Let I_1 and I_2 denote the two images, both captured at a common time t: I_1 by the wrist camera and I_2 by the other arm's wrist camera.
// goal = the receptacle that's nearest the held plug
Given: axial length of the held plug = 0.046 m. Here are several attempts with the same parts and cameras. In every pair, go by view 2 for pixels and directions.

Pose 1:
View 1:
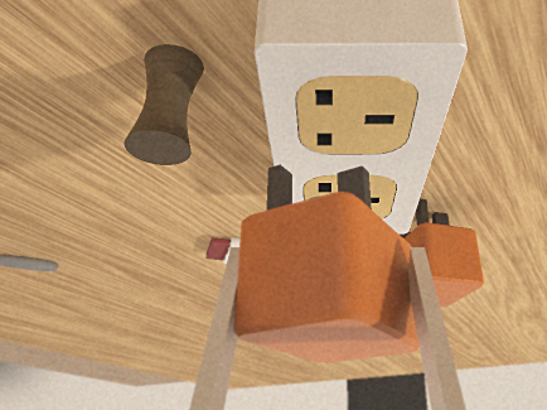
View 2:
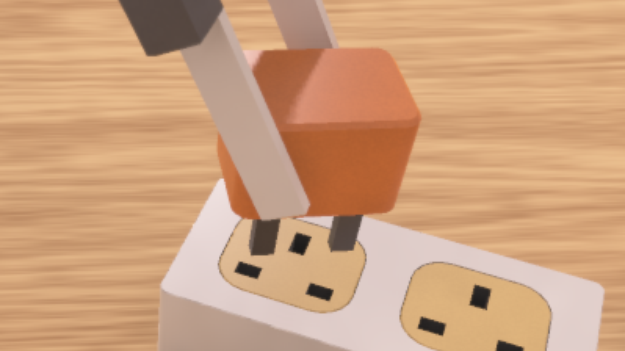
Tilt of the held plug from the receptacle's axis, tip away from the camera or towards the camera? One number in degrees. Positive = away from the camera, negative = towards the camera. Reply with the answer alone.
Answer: -1
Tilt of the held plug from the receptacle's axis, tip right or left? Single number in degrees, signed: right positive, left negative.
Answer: -1
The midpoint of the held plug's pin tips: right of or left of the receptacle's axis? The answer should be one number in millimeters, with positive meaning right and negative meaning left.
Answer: -1.7
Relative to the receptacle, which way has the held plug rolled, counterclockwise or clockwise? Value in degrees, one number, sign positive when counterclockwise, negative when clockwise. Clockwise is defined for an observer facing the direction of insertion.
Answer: 28
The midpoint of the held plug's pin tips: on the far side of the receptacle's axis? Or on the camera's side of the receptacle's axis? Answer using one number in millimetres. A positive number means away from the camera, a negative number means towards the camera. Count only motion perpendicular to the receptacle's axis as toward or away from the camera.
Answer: -8.0
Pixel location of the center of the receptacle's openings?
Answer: (292, 259)

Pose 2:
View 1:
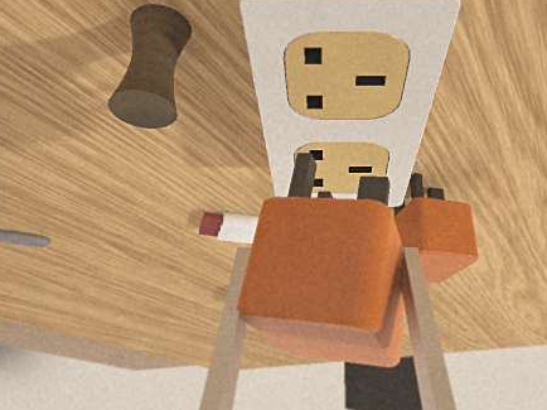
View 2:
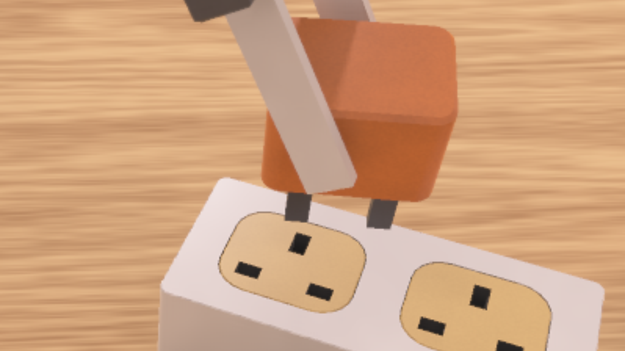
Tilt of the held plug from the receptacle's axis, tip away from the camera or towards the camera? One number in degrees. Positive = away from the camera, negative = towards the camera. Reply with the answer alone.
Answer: 9
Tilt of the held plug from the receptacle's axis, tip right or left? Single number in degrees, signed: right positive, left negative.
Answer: 1
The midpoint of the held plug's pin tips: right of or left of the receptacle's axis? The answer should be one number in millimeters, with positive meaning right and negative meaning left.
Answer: 8.6
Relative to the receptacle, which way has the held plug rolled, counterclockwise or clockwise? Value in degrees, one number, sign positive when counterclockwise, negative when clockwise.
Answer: 14
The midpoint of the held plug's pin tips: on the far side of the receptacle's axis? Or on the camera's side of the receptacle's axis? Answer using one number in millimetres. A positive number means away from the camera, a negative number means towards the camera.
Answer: -0.2
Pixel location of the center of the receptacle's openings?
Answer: (292, 259)

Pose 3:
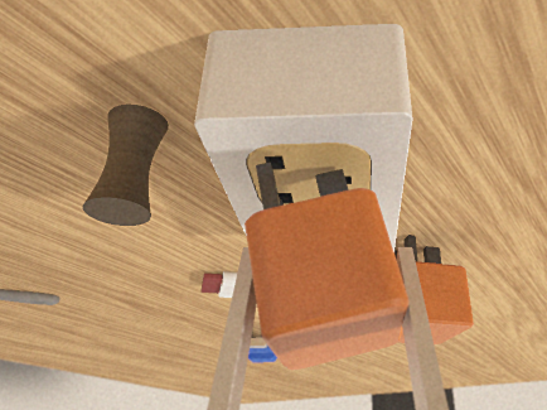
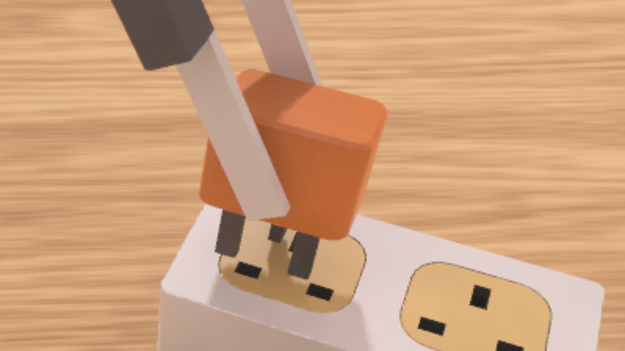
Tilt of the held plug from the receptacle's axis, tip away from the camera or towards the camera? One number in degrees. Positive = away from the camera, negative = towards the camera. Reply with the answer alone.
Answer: -12
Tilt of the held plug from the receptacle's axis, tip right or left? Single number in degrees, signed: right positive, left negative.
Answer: -3
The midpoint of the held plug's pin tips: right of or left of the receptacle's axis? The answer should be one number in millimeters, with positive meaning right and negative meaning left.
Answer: -7.1
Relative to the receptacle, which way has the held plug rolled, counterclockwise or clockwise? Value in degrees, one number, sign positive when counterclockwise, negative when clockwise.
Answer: 1
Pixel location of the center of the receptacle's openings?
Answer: (292, 259)

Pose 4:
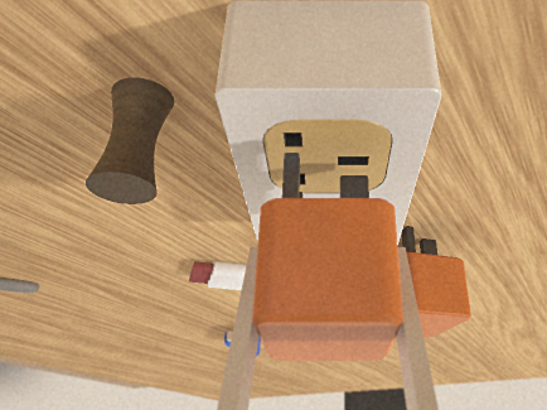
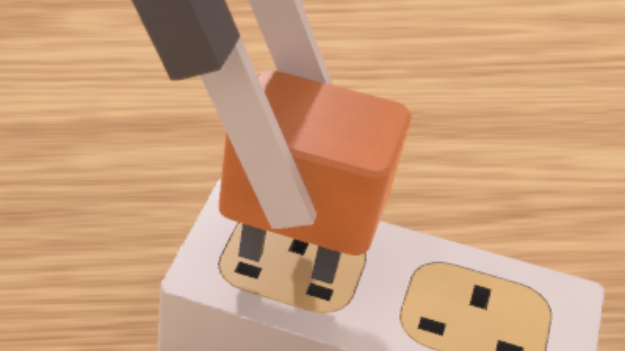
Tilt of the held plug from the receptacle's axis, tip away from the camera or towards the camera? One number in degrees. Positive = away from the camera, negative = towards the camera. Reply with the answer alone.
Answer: 0
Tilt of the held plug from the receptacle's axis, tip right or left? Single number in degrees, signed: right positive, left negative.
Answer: 0
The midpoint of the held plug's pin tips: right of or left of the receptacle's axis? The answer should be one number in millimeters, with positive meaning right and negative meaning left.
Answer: 0.0
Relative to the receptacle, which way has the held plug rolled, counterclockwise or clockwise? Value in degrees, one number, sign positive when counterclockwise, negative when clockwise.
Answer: 0
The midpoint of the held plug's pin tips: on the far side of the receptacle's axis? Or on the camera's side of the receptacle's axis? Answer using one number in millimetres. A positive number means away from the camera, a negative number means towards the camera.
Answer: 0.0
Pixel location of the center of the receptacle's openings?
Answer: (292, 259)
